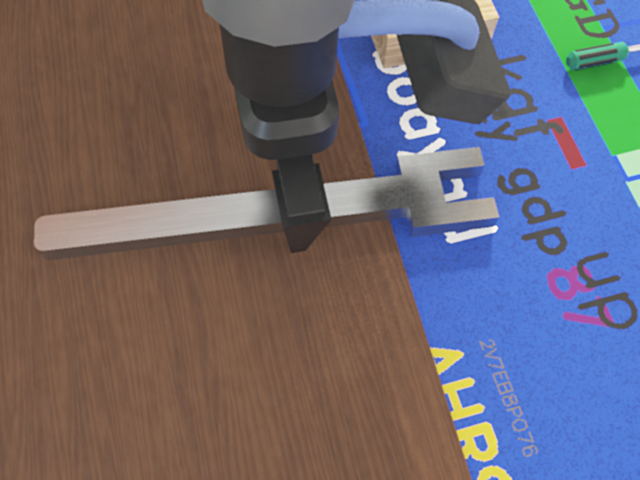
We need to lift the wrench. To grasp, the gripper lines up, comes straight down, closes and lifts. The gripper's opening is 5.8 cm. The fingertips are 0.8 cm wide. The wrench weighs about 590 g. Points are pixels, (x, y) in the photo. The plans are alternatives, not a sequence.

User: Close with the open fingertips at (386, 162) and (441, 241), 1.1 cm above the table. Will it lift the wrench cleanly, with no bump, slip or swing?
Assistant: No

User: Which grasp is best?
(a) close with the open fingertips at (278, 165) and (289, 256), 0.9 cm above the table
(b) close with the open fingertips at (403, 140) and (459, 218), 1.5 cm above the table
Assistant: (a)

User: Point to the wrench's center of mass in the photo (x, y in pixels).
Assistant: (289, 209)

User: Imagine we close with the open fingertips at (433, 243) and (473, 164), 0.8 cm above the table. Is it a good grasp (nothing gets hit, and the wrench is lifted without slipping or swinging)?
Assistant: No.

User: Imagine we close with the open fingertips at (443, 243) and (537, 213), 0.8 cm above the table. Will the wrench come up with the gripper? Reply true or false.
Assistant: false

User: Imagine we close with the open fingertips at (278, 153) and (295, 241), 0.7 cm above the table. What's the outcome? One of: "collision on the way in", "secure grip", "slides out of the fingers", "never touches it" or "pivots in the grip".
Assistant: secure grip

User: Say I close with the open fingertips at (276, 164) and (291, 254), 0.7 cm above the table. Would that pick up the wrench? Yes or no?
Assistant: Yes
